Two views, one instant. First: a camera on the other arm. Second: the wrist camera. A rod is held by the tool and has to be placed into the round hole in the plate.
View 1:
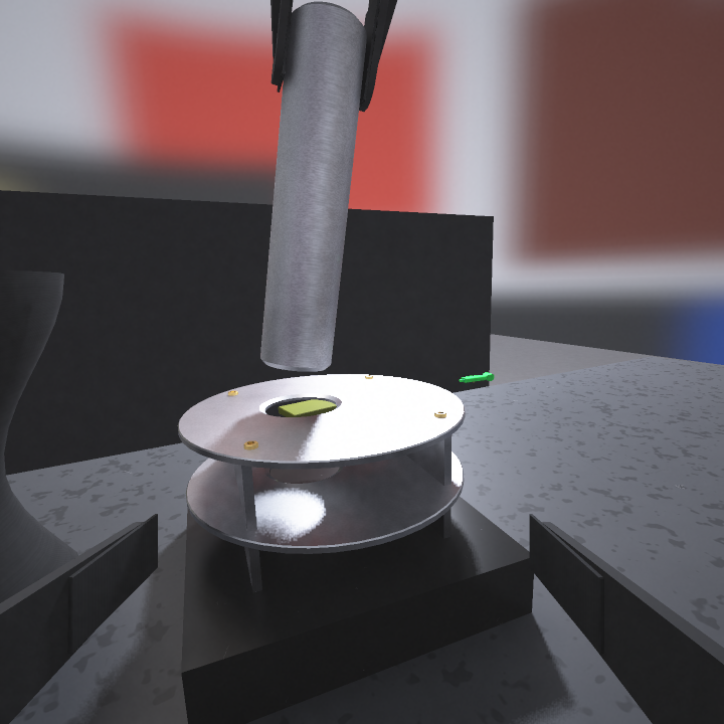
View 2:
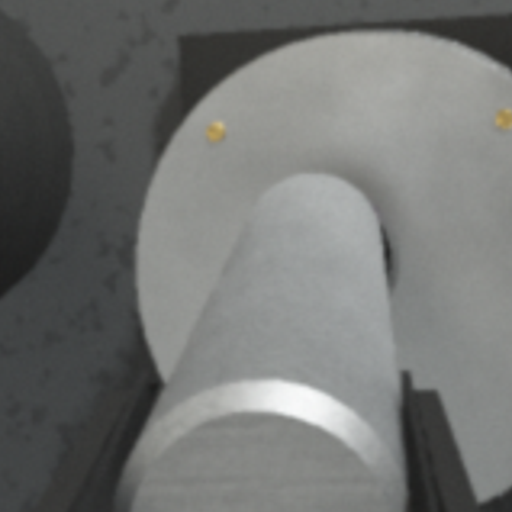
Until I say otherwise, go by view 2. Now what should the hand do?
Tilt the rod's rear end 9° left, pivoting on its tip. Move the rod 0.70 cm down in the image. Then guide it straight in.
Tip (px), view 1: (295, 365)
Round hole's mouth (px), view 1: (301, 404)
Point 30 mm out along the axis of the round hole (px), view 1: (296, 330)
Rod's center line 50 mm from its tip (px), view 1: (307, 241)
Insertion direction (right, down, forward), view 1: [0.03, 0.98, 0.19]
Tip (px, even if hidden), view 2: (313, 239)
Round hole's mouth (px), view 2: (327, 257)
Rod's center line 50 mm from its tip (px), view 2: (301, 306)
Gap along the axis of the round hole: 1.49 cm
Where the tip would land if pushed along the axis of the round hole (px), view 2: (326, 226)
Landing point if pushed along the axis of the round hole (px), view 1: (297, 399)
